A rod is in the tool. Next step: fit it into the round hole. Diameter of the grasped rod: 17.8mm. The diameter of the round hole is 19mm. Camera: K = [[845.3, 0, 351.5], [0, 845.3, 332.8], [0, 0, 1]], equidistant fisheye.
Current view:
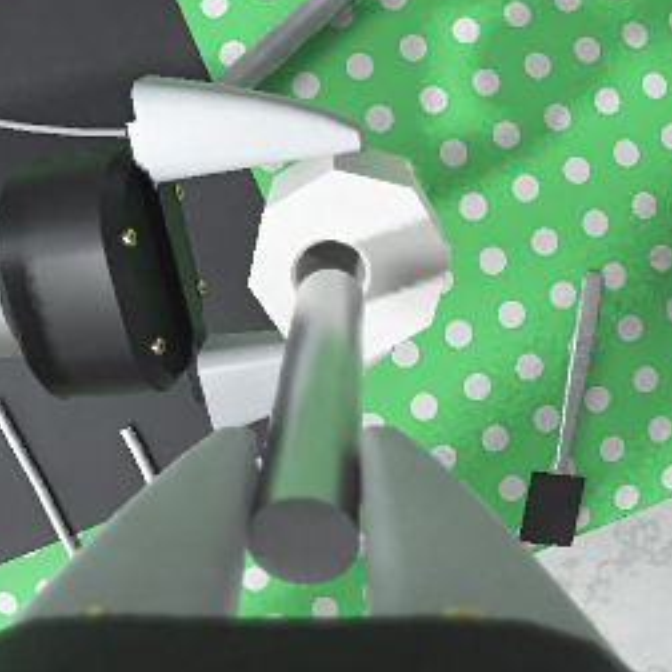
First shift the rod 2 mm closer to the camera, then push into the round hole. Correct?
No. Tilt the rod's rear end 2.1 degrees right, pivoting on its tip. Then make that move, and push it straight in.
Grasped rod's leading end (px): (330, 301)
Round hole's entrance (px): (330, 274)
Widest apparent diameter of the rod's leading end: 69 px
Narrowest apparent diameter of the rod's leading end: 63 px
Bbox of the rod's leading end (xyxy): [296, 268, 365, 332]
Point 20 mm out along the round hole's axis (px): (330, 303)
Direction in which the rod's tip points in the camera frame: [0.02, -0.42, 0.91]
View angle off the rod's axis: 22.5 degrees
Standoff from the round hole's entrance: 13 mm
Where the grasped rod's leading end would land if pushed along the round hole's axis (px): (330, 282)
